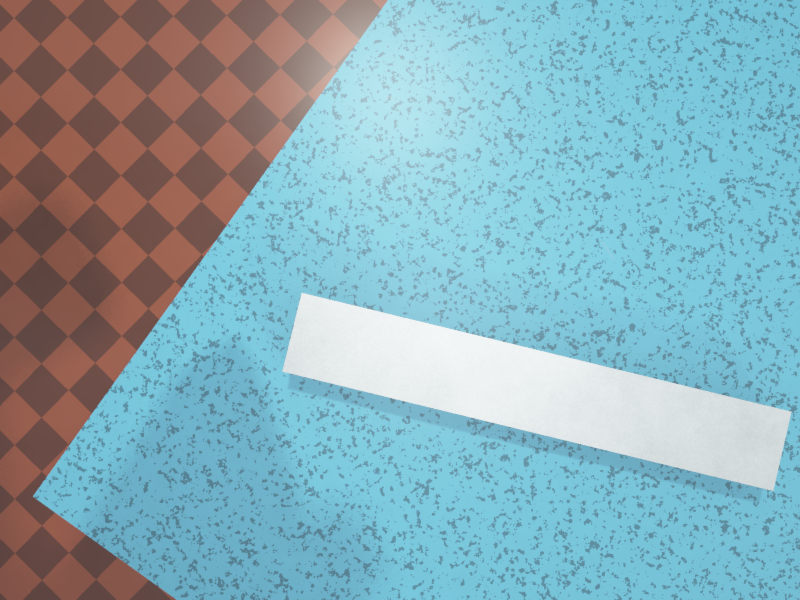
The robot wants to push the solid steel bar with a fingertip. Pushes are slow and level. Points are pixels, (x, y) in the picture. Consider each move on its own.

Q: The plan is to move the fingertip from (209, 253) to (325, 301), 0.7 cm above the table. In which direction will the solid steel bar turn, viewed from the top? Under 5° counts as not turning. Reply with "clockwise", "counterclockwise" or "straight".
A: straight

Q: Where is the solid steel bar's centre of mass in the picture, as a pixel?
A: (532, 389)

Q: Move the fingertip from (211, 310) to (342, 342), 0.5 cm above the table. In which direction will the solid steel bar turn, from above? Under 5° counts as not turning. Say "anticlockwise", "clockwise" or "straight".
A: straight

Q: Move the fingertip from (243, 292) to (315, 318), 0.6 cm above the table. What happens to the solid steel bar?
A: It slides along with almost no turn.

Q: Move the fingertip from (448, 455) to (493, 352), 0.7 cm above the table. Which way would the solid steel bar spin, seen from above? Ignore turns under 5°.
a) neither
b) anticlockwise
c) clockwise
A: c
